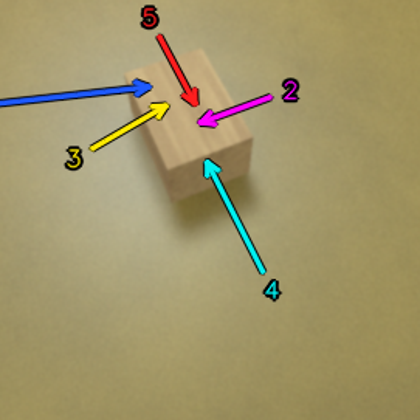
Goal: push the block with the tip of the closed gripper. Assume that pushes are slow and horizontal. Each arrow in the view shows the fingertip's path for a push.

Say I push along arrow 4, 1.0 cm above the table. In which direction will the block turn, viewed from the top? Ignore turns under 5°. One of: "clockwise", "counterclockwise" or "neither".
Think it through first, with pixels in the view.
The push goes from (262, 271) to (207, 162).
In the view, it goes mostly up.
The center of mass is at (187, 123).
The push's line passes through the center of mass.
Pushing up, through the center of mass, slides it with almost no turn.
Answer: neither
